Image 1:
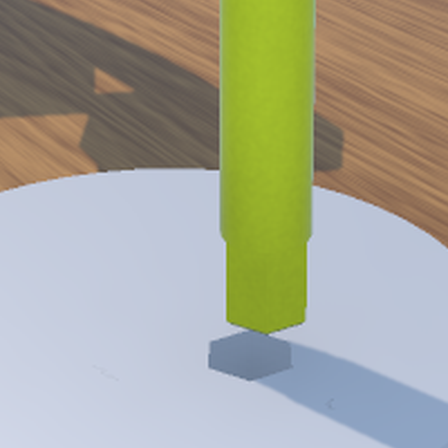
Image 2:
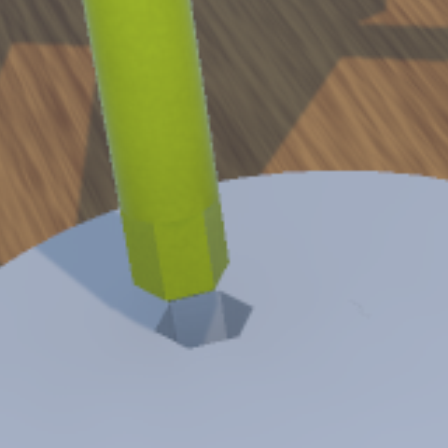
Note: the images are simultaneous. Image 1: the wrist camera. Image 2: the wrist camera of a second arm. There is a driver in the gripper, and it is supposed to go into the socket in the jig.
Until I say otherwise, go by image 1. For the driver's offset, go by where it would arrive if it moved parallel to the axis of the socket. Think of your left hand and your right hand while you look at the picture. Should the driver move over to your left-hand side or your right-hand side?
It should move over to the left-hand side.
